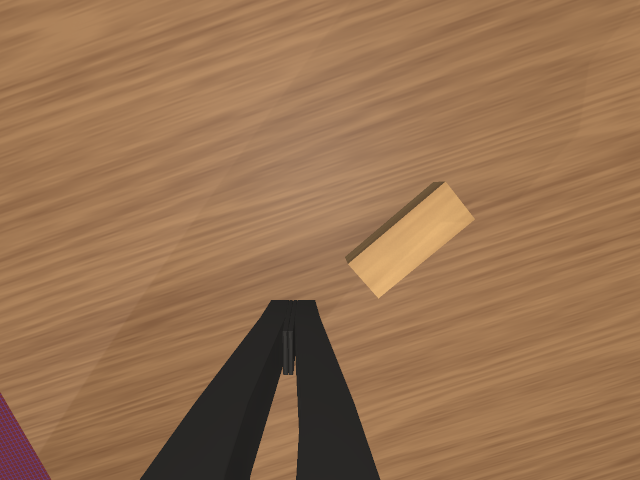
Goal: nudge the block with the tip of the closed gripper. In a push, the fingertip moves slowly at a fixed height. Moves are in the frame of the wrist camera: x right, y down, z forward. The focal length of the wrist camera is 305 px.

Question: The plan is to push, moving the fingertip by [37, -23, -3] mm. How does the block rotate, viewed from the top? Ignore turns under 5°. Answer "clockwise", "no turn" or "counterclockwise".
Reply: no turn

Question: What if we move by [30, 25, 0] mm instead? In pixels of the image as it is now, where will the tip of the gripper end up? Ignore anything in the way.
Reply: [350, 365]
